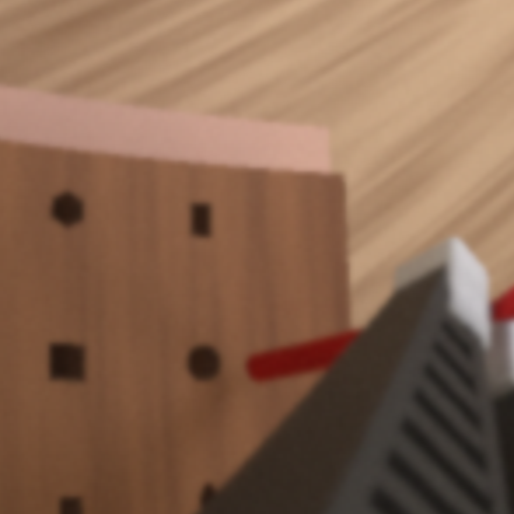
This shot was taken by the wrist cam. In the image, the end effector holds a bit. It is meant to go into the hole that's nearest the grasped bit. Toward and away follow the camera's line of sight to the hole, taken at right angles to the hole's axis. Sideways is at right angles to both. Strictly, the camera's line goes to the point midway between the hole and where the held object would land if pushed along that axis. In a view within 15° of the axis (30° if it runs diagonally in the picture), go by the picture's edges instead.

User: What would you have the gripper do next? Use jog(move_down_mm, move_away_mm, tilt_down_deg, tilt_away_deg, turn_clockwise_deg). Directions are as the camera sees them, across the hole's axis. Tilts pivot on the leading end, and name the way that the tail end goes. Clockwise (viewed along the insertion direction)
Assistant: jog(-0.1, -6.4, 12, -10, 0)

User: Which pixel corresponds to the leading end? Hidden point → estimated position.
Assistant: (255, 368)

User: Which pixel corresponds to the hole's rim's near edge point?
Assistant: (186, 361)

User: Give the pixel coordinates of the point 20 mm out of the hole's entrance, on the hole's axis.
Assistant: (278, 369)

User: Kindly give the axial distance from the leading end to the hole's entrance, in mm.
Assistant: 3.9

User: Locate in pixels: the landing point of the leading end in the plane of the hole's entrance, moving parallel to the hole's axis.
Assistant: (241, 367)

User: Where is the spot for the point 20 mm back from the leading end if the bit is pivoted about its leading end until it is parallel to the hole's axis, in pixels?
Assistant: (336, 374)

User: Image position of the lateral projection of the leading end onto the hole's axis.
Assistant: (217, 364)

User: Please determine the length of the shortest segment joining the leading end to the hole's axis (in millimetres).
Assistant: 6.4
